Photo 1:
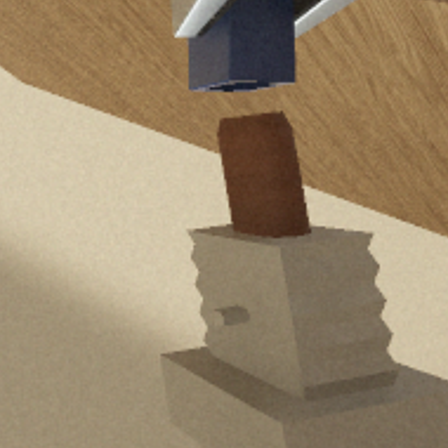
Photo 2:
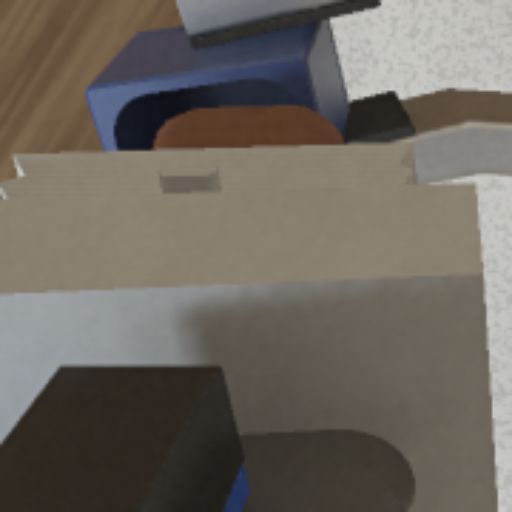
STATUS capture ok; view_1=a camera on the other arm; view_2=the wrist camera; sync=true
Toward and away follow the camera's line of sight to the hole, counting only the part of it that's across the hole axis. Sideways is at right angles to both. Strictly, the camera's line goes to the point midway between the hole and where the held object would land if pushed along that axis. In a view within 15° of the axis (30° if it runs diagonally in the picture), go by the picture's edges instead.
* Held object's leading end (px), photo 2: (254, 138)
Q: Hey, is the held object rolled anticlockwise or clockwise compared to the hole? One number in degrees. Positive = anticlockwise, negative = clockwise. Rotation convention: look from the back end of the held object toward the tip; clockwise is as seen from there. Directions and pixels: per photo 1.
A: -7
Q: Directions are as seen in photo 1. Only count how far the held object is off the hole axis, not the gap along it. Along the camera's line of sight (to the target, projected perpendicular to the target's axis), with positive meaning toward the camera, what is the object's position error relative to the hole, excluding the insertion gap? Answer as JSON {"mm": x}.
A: {"mm": 5.0}
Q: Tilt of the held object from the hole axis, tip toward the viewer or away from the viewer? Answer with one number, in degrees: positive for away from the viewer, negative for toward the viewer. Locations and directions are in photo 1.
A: -3
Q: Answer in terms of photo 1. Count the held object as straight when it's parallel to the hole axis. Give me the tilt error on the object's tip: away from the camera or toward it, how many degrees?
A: Toward the camera, 3°
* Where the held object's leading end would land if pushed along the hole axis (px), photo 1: (249, 84)
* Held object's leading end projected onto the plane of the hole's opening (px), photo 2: (261, 123)
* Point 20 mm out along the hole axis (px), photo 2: (179, 190)
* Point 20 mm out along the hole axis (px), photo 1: (241, 187)
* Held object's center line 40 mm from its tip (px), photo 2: (213, 341)
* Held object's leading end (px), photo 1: (250, 115)
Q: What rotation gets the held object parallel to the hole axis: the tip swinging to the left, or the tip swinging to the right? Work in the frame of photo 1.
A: Right
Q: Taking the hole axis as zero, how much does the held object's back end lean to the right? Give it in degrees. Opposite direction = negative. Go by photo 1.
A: 8
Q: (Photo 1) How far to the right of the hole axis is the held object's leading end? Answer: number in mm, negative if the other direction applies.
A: 1.9
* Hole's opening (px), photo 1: (238, 87)
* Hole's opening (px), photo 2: (211, 132)
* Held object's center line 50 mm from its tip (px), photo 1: (296, 383)
